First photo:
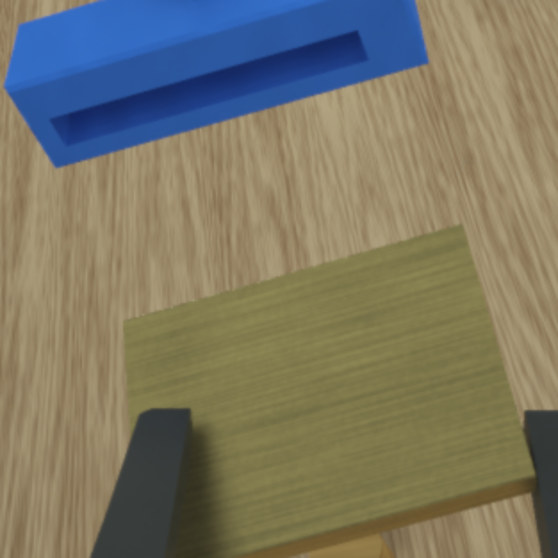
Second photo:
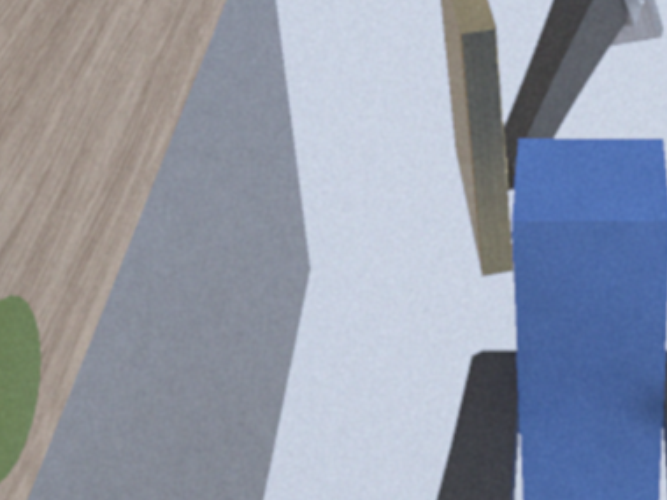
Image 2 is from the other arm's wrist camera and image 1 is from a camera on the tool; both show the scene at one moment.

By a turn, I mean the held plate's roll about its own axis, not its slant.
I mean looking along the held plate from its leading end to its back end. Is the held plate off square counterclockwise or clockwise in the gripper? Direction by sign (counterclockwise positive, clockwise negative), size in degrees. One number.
-13
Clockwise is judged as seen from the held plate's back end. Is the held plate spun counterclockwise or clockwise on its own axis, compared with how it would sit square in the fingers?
Counterclockwise
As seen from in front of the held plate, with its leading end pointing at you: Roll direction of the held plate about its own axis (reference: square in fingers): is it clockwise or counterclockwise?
Clockwise
